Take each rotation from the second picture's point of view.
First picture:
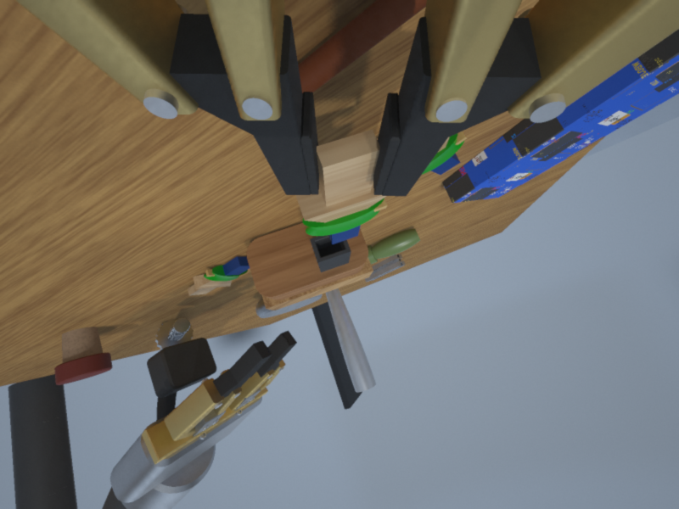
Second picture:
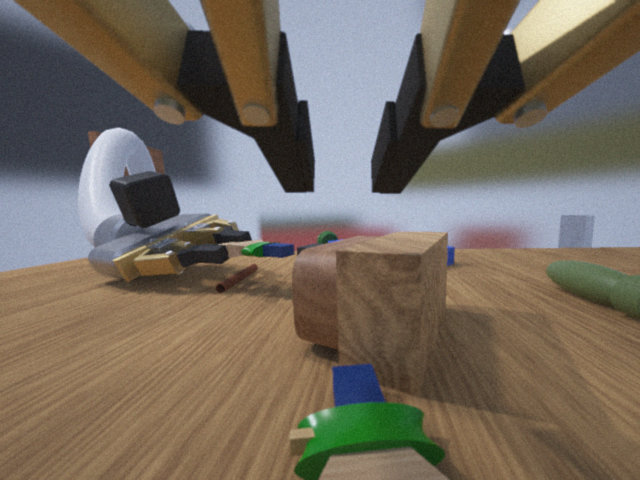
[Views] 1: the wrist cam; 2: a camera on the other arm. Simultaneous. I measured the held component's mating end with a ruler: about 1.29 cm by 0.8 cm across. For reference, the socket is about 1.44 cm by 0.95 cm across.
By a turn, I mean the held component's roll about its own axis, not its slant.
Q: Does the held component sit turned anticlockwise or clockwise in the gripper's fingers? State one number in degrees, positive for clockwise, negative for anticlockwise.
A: 20

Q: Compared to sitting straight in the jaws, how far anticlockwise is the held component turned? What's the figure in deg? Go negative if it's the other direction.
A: -20
